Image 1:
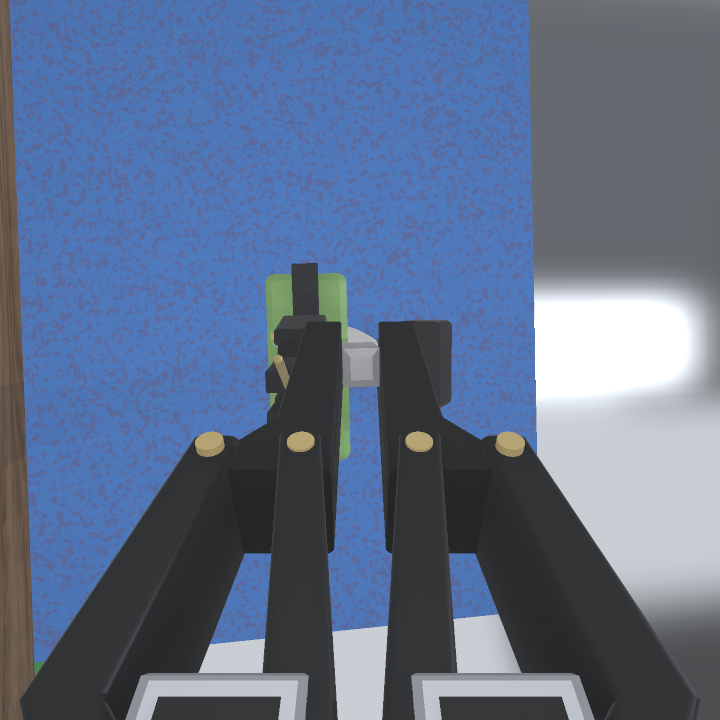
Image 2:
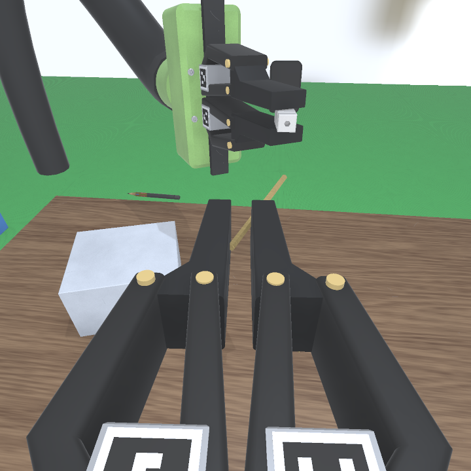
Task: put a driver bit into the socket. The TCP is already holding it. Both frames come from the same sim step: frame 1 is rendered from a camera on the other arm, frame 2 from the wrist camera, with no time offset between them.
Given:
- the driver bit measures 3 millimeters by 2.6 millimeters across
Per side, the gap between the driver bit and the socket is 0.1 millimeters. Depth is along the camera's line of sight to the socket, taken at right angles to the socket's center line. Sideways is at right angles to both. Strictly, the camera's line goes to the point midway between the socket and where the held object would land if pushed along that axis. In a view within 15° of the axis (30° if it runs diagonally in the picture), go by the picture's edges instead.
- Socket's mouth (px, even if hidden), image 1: [357, 358]
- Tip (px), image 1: [277, 358]
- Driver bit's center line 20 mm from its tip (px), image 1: [284, 375]
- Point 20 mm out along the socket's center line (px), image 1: [355, 352]
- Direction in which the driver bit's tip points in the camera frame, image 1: [0.05, -0.29, -0.96]
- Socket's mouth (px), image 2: [287, 123]
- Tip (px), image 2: [284, 176]
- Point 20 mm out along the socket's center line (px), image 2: [292, 134]
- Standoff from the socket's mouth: 12.1 mm
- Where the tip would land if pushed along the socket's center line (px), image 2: [282, 168]
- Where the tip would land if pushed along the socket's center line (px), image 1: [272, 362]
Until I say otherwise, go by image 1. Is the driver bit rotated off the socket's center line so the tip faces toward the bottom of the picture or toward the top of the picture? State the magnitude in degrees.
22° up
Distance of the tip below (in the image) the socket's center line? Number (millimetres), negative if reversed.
1.1
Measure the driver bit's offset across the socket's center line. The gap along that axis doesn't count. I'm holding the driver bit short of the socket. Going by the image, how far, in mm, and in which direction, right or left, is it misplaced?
24.1 mm, left
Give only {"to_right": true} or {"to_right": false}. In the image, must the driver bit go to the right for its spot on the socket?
{"to_right": true}
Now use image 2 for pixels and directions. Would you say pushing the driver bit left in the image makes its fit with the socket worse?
Yes
